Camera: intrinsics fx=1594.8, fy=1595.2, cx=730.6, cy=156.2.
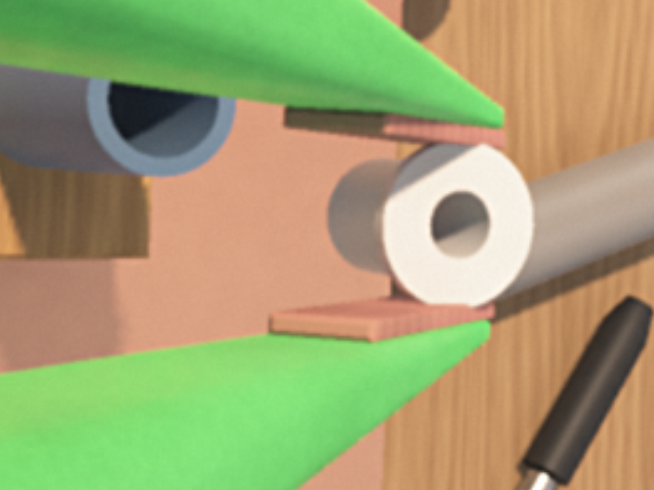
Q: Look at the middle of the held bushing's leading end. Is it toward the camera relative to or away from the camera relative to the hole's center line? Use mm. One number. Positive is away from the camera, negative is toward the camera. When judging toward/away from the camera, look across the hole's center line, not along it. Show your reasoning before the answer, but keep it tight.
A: Leading end at (380, 215), hole at (164, 100)
Gap along the axis ≈ 21.3 mm
Pushed straight in, it lands at (288, 206)
Its miss has a component of 129.6 px away from the camera
Scale that way ≈ 7.87 px/mm
Offset = 129.6 / 7.87 = 16.5 mm
Answer: 16.5

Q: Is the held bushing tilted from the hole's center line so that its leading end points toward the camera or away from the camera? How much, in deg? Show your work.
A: If it were straight, the held bushing would be seen about 31° from end-on
It's seen about 27° from end-on
Its back end leans 31 - 27 = 4° toward the camera, so its leading end points away from the camera
Answer: Away, 4 degrees
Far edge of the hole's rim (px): (218, 104)
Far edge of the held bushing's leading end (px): (431, 217)
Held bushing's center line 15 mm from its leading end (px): (445, 222)
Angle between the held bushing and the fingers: 48 degrees
